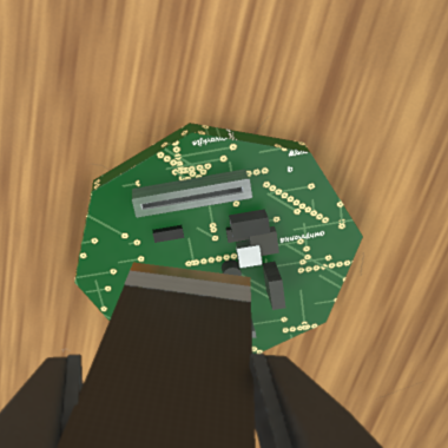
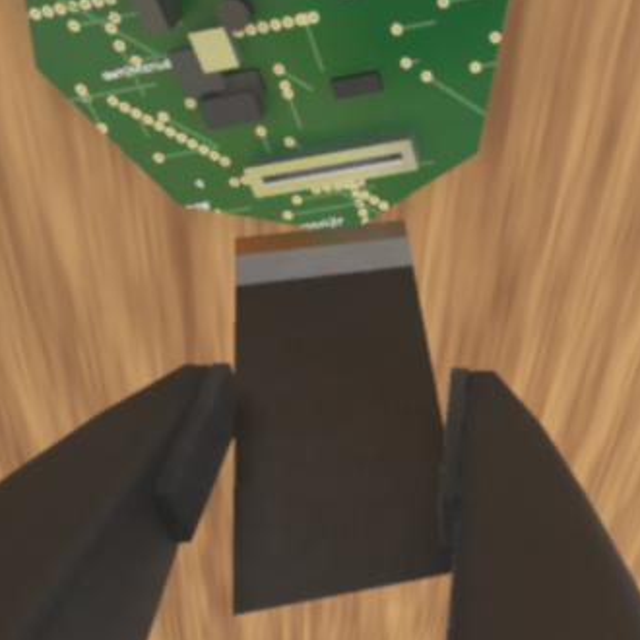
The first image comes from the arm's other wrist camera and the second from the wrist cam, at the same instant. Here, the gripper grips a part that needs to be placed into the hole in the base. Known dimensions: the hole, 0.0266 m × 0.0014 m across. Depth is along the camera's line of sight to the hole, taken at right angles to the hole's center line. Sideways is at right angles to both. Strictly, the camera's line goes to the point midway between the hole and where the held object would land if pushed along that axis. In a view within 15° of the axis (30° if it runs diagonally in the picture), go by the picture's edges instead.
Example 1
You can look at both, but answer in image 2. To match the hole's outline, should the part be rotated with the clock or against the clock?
against
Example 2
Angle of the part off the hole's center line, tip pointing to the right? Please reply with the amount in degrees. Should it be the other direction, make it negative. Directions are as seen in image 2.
-16
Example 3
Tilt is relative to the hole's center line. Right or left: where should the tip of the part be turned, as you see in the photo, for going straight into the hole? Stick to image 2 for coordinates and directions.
right
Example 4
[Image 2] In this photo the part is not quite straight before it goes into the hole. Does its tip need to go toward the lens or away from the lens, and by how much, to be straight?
Away from the lens, 7°
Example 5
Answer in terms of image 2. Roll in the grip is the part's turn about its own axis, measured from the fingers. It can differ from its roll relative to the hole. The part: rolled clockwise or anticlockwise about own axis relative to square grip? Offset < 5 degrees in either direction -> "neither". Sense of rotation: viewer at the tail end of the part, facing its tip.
neither
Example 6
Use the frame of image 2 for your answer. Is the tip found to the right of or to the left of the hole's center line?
Right
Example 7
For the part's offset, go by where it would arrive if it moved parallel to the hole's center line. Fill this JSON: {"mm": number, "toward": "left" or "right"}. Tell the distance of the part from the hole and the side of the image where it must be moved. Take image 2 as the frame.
{"mm": 1.8, "toward": "left"}
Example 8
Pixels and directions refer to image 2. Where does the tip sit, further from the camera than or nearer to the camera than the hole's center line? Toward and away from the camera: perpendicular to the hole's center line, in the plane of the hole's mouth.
Nearer
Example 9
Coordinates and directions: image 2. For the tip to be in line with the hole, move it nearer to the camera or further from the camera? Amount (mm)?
Further, 3.4 mm
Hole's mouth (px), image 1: (191, 198)
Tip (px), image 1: (190, 270)
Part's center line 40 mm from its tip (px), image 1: (166, 396)
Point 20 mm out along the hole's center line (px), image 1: (201, 246)
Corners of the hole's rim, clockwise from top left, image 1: (141, 204), (241, 187), (242, 192), (142, 209)
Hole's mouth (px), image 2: (331, 169)
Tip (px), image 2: (321, 229)
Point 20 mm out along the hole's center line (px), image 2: (310, 225)
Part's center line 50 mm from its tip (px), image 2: (348, 522)
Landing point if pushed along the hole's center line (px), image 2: (346, 157)
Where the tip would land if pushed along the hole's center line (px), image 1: (180, 206)
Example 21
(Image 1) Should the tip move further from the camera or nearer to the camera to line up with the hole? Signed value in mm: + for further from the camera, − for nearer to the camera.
-1.8
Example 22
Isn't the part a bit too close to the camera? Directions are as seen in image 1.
No
